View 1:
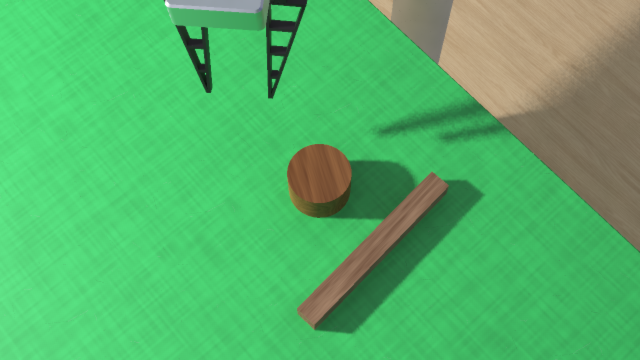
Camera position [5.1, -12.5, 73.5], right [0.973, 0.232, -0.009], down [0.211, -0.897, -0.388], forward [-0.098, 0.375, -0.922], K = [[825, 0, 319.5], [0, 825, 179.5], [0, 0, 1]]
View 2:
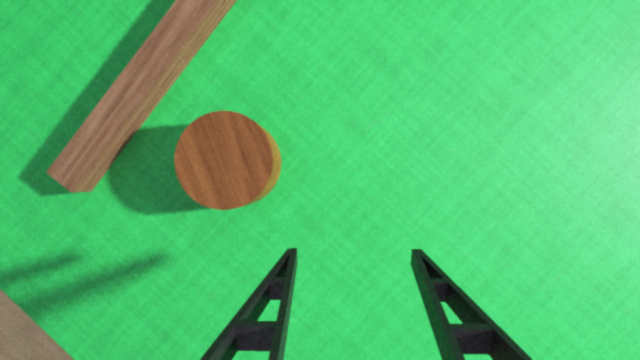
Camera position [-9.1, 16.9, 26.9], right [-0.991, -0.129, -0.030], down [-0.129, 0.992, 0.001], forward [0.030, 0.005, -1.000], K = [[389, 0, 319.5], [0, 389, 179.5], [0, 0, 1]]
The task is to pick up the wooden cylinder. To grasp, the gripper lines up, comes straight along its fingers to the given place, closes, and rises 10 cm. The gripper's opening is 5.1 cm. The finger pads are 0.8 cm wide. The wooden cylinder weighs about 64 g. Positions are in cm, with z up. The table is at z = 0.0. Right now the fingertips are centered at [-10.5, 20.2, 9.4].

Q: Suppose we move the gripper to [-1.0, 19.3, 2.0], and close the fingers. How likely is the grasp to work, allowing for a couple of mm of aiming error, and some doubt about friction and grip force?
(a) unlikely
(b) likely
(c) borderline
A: a

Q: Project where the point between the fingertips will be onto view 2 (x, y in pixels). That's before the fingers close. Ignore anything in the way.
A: [203, 201]

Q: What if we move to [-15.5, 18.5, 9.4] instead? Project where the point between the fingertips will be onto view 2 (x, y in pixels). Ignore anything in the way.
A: [469, 233]

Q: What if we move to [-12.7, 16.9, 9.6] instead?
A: [413, 189]

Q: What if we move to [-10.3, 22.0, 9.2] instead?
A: [344, 294]

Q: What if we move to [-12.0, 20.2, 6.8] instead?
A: [380, 250]

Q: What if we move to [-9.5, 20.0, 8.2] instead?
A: [333, 245]

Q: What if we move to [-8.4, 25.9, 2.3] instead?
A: [303, 318]

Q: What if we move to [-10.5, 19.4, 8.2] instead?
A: [354, 235]

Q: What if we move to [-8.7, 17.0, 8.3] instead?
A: [323, 180]
